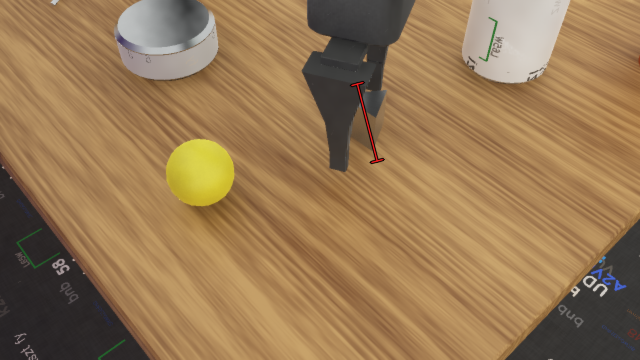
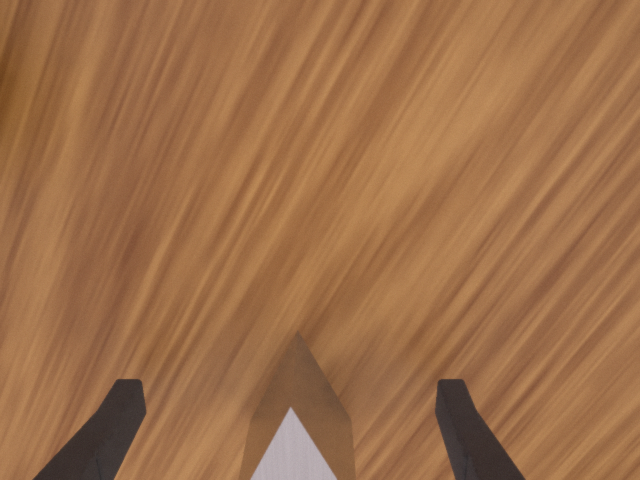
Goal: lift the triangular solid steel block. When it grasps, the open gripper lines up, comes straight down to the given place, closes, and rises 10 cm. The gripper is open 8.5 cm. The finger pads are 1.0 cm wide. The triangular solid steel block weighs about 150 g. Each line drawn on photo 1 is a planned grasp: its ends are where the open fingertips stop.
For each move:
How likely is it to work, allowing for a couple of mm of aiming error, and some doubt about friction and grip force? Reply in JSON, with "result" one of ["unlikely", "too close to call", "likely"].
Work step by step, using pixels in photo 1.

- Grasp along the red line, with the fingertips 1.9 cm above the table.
Open fingertips: (357, 84) and (377, 161)
Way in: clear.
The fingers overlap it by 1.6 cm from their tips.
Width at the pads: 2.9 cm
Once gripped, the pads press on it head-on.
Weight: about 150 g
Center of mass: (365, 117), 0.5 cm horizontally from the middle of where it's gripped
The pads can hold that.
Answer: {"result": "likely"}
